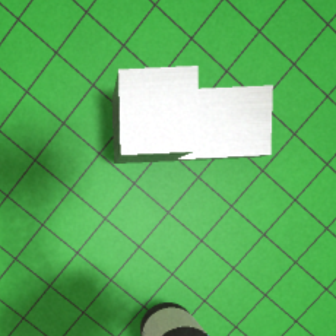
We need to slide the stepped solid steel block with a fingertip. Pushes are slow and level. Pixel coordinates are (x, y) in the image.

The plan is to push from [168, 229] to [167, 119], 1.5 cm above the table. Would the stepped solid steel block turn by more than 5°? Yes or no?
No
